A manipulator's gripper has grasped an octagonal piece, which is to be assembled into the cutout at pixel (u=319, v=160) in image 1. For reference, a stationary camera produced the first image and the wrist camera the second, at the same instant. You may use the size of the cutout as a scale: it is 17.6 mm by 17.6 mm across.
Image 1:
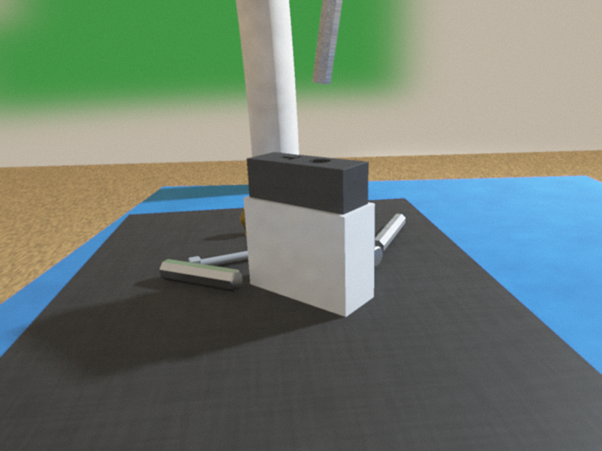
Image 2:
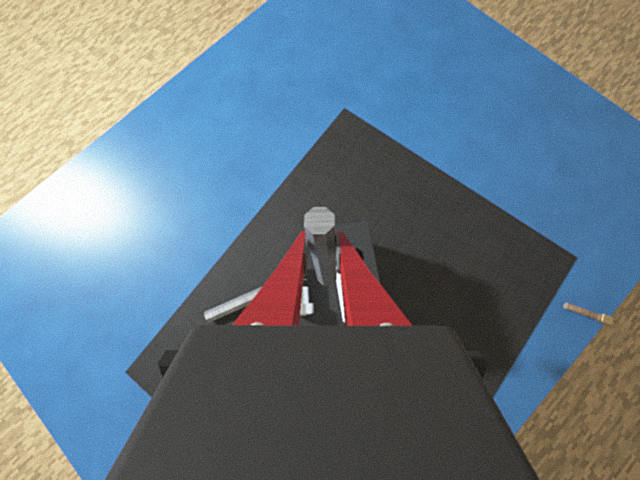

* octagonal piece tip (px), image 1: (321, 82)
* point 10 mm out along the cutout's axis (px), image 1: (319, 148)
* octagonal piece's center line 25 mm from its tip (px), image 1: (325, 51)
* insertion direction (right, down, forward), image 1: [0.04, 0.95, 0.31]
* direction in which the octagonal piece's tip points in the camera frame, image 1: [-0.12, 0.89, 0.43]
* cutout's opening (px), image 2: (355, 256)
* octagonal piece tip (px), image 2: (327, 276)
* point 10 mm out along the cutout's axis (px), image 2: (356, 255)
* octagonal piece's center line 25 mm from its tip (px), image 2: (326, 266)
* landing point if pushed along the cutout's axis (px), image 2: (328, 281)
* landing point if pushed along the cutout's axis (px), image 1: (323, 152)

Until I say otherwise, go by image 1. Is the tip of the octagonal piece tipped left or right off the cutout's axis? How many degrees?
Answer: 9 deg left

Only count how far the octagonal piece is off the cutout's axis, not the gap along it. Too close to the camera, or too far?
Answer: Too far.

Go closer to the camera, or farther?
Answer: Closer.

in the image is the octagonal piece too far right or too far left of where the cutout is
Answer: too far right

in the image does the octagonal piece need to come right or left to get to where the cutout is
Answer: left

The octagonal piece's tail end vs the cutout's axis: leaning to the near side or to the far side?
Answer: near side

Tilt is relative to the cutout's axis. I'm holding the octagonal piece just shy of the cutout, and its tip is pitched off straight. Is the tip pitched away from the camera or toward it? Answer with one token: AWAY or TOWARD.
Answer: AWAY
